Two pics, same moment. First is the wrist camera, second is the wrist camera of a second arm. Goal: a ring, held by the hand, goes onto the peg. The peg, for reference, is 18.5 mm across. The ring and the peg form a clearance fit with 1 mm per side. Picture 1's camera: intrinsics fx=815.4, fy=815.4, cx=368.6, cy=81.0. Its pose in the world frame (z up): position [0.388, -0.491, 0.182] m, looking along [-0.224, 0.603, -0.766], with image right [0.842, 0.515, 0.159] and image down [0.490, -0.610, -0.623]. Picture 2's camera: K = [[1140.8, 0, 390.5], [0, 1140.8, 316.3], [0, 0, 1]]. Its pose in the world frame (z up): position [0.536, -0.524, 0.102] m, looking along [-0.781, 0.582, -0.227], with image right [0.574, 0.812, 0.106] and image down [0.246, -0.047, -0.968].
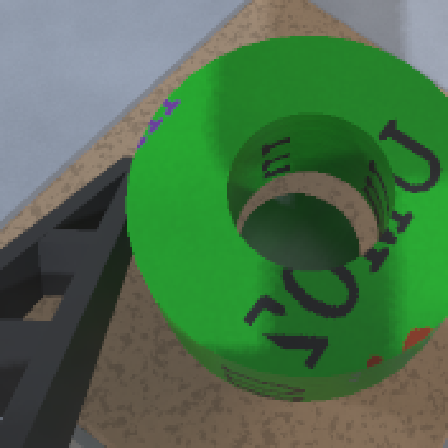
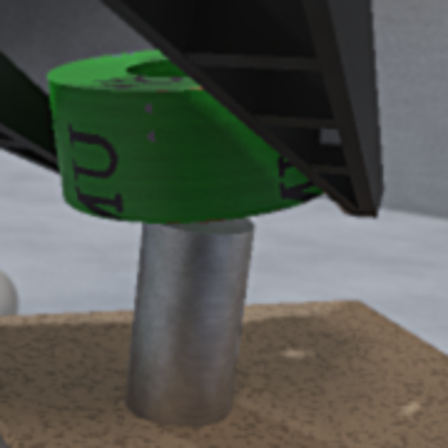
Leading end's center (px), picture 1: (307, 238)
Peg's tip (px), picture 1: (300, 249)
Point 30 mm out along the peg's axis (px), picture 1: (344, 147)
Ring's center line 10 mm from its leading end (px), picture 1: (309, 214)
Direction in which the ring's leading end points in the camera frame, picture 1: [-0.09, 0.48, 0.87]
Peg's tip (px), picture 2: (199, 218)
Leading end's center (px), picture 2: (201, 186)
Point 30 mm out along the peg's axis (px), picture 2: (221, 36)
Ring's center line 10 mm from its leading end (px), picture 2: (196, 126)
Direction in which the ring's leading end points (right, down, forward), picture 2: [0.02, 0.93, 0.36]
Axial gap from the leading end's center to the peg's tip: 0.006 m
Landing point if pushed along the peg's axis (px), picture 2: (197, 219)
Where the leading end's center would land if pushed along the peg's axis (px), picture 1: (300, 254)

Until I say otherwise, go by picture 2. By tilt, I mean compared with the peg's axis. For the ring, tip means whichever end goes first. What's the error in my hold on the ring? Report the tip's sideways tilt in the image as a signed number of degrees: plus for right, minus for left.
11°

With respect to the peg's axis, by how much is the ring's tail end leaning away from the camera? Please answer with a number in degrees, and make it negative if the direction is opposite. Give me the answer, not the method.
-2

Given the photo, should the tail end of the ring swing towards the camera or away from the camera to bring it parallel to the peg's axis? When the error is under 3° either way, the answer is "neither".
neither

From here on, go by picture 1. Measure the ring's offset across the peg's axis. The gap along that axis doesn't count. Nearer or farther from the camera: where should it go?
farther

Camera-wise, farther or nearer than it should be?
Nearer
